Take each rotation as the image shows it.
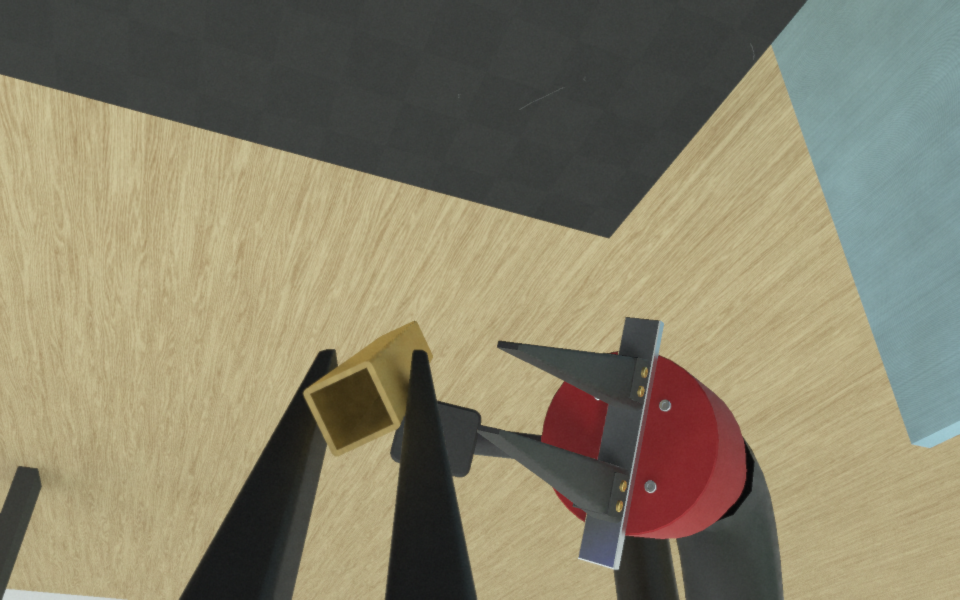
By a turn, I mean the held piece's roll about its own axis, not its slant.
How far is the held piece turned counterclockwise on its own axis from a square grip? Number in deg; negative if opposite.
25.4
